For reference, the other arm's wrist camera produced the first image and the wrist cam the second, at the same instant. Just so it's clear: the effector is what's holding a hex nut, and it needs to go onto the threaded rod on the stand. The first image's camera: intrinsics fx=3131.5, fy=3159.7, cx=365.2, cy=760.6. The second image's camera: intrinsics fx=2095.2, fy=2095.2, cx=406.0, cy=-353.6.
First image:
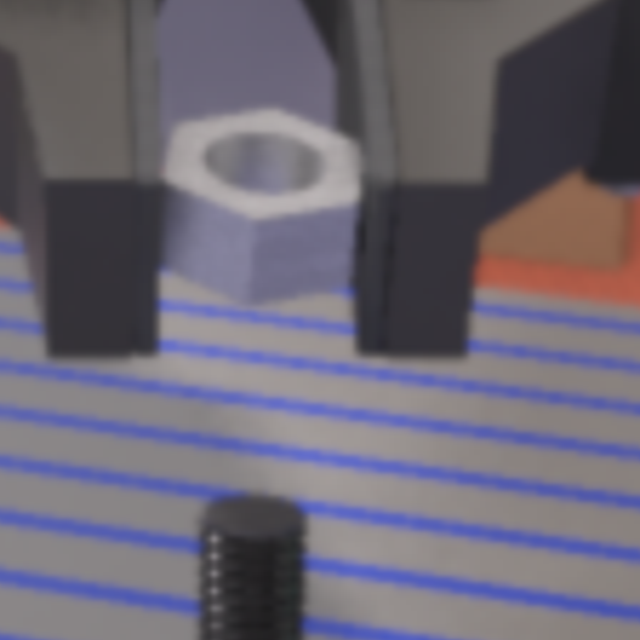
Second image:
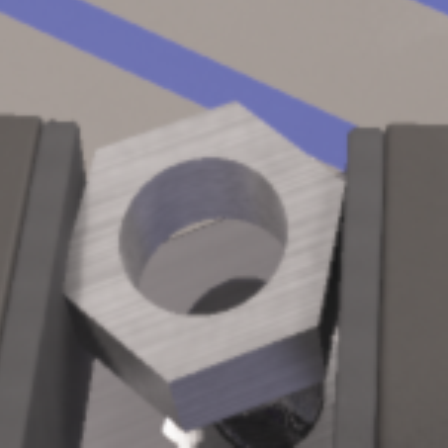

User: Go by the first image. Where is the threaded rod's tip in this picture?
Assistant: (253, 511)
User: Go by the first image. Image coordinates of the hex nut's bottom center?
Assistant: (257, 252)
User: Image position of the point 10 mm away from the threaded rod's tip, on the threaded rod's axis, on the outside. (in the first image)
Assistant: (255, 374)
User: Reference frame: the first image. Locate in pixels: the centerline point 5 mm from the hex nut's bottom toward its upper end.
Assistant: (263, 186)
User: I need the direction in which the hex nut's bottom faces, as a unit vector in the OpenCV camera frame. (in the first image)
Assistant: [-0.09, 0.76, 0.64]
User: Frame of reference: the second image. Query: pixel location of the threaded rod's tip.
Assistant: (242, 344)
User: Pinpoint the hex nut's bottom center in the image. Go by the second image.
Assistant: (217, 293)
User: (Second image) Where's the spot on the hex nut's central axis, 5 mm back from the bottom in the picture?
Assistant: (207, 251)
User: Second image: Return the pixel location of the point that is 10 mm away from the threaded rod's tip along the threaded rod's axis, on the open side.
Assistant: (230, 319)
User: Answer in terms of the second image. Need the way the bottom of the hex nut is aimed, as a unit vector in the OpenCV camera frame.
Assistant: [0.03, 0.66, 0.75]
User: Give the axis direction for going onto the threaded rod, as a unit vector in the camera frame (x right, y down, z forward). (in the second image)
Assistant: [0.00, 0.44, 0.90]
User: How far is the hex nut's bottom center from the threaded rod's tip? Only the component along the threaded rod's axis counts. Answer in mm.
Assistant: 19 mm
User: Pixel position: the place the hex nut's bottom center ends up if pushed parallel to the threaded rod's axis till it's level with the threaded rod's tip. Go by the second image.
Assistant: (242, 344)
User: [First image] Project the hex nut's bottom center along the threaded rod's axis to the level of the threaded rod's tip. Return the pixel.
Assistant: (253, 511)
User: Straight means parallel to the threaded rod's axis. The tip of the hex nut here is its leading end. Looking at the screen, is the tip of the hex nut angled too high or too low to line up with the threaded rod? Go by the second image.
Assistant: Too low
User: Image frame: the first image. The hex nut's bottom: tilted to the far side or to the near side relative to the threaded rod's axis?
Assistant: far side
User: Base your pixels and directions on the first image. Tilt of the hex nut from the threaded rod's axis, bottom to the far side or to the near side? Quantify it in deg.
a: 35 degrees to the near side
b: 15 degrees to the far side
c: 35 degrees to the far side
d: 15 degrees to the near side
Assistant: b
